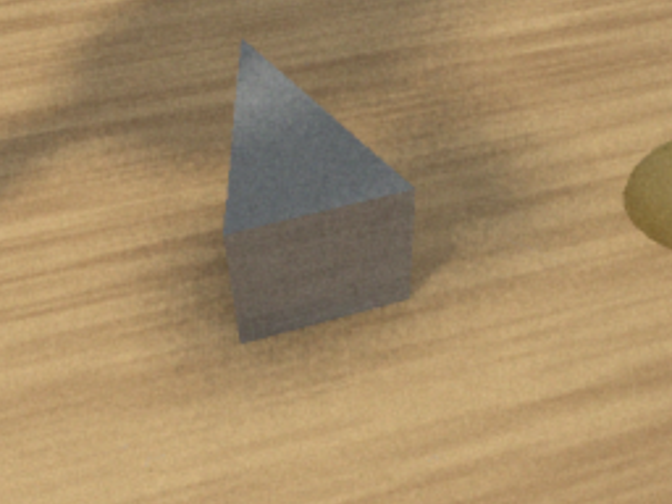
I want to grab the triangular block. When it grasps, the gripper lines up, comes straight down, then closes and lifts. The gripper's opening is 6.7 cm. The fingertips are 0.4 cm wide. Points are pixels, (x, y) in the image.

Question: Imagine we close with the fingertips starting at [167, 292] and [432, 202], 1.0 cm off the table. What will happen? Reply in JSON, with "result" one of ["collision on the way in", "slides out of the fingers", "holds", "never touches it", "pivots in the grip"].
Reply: {"result": "holds"}
